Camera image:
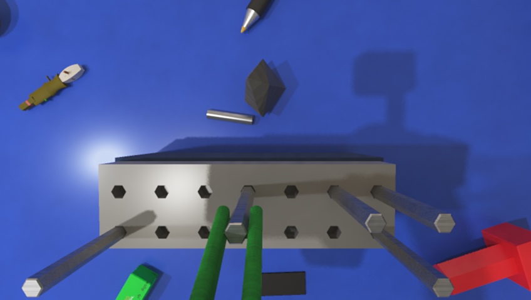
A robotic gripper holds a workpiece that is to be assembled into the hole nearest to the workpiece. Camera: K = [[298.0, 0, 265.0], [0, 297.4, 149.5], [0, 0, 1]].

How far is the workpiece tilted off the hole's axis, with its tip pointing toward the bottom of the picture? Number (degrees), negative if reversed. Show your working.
Tip at (247, 192)
50 mm back along its center line: (242, 211)
If it were straight, that would be at (241, 211)
The difference has a component of 0.0 px toward the top of the picture
At about 2.08 px/mm, that's 0.0 / 2.08 = 0.0 mm
Its rear end leans asin(0.0 / 50) = 0° that way
Answer: 0

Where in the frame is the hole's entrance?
(248, 191)

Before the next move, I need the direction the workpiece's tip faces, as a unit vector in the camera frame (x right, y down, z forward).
[-0.01, -0.04, 1.00]

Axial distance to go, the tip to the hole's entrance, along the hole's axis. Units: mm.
Hard to tell from nearly end-on: roughly 0 to 13 mm. A side view would settle it.

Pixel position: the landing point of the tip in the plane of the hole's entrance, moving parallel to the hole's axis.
(248, 191)

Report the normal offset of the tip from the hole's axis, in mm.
0.1
